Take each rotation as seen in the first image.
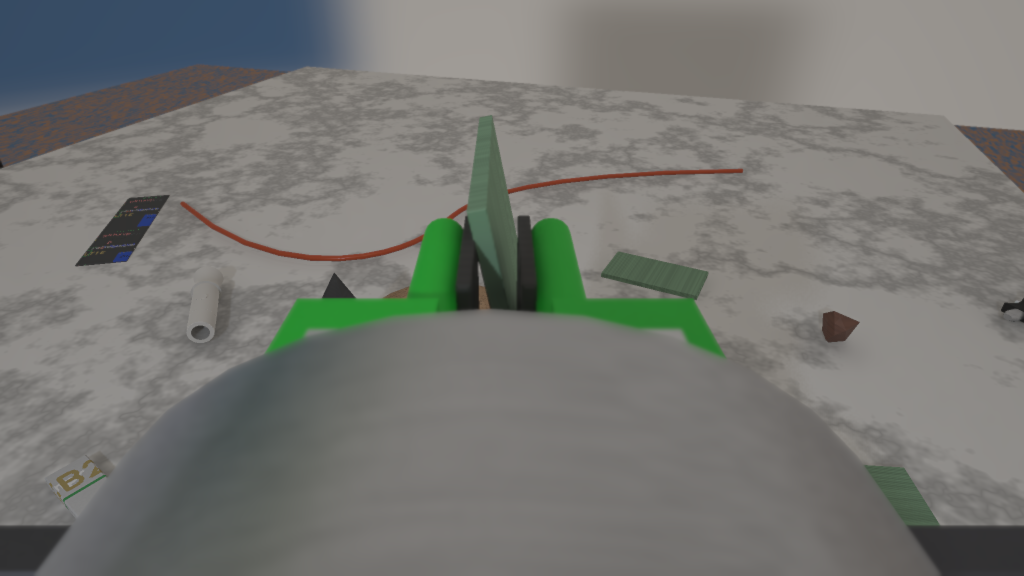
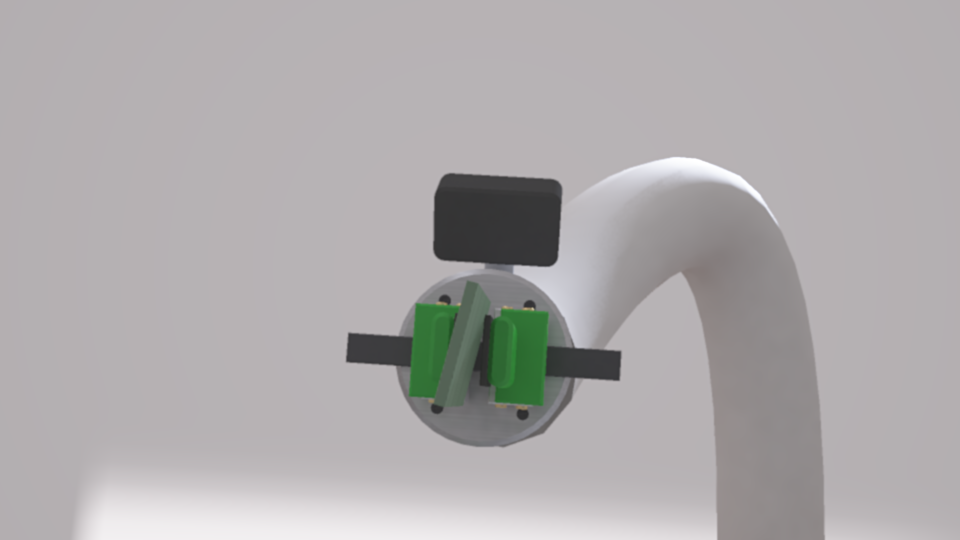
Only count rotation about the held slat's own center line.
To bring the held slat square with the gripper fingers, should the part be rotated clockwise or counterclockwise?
Clockwise
